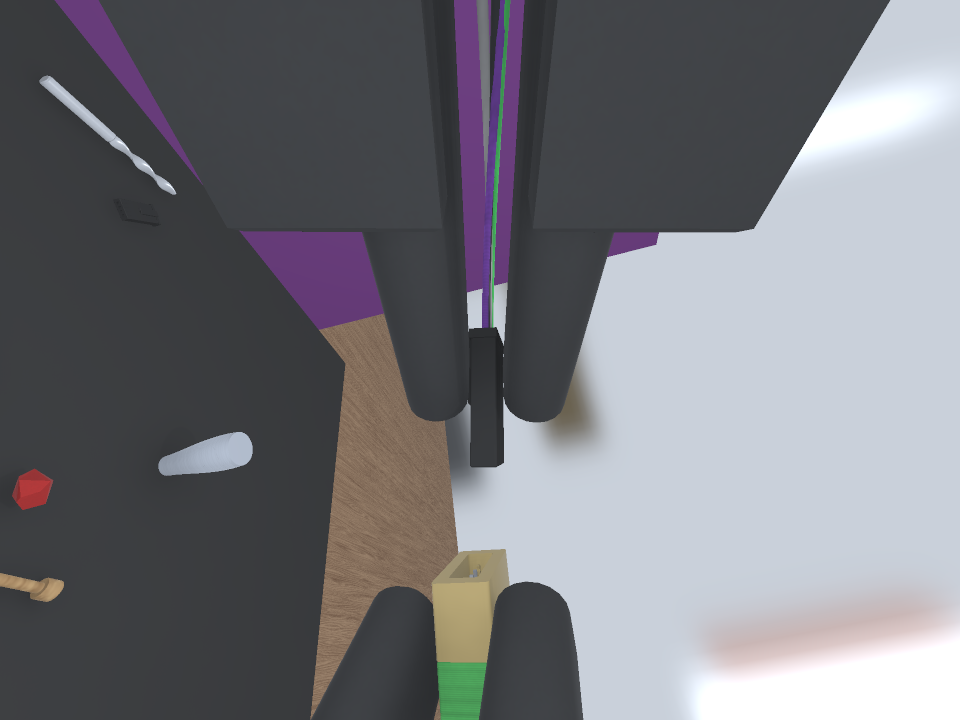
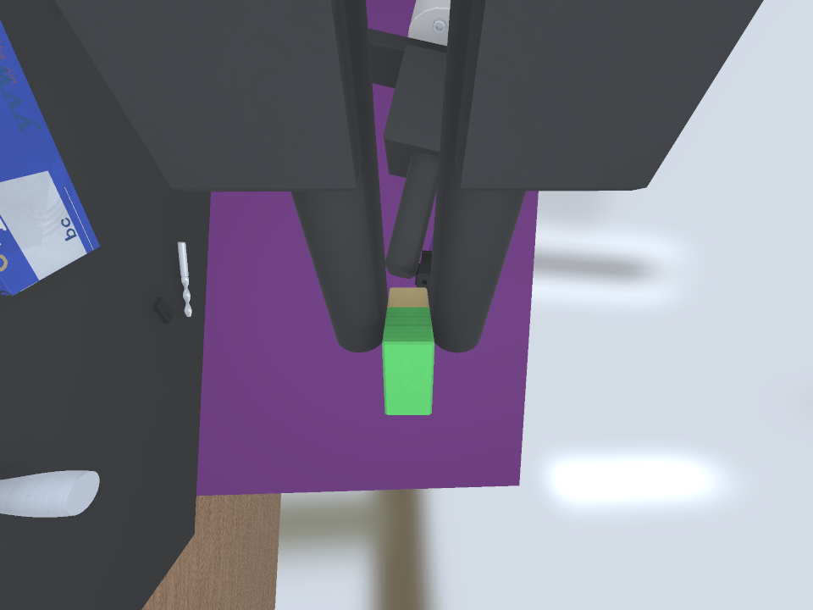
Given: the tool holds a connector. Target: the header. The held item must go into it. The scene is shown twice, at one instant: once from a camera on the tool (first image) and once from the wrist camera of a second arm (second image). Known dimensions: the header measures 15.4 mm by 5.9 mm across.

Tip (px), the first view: x=488, y=465
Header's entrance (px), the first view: x=472, y=564
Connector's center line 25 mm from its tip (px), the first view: x=488, y=353
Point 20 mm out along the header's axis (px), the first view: x=463, y=465
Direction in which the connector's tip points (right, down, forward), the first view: [0.00, 0.98, -0.22]
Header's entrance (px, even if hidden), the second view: x=408, y=318
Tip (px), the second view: x=423, y=293
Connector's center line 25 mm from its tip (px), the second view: x=427, y=271
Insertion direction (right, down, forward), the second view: [-0.01, 0.43, -0.90]
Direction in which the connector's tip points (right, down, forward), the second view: [-0.11, 0.42, -0.90]
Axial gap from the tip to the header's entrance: 19 mm
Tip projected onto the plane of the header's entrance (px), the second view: x=426, y=319
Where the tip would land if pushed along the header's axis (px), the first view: x=498, y=562
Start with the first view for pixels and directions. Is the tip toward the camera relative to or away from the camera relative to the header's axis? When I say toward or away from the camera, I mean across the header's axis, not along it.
Toward
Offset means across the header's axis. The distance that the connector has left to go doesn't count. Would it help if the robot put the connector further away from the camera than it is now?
Yes
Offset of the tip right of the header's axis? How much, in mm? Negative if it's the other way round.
5
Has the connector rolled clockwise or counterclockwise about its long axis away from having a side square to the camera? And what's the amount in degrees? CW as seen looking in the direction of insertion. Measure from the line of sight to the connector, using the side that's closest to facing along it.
Clockwise, 8°
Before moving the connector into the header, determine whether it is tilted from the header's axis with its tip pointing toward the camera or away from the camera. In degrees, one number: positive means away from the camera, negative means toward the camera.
1
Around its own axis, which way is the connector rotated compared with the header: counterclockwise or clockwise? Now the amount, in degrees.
Counterclockwise, 4°
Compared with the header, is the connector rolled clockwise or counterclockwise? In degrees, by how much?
Counterclockwise, 4°
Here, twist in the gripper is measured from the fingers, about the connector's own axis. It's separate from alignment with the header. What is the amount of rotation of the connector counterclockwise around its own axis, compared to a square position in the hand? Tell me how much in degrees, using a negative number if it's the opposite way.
-8
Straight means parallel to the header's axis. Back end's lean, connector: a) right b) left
a
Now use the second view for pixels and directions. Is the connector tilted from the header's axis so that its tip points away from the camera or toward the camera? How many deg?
Toward, 1°
